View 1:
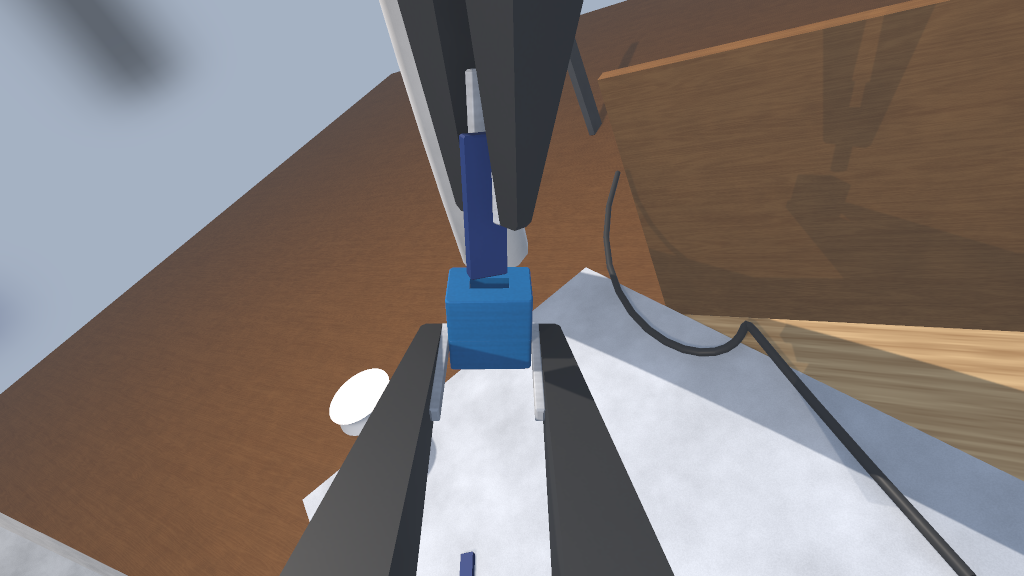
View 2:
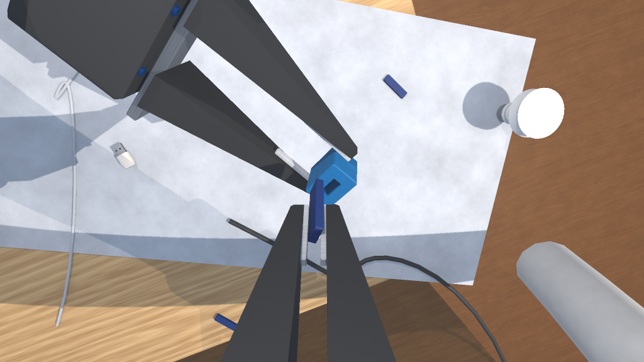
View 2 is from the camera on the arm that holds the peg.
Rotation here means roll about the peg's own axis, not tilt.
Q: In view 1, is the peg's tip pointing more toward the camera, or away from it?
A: away
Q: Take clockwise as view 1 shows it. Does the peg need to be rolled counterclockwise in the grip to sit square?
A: yes
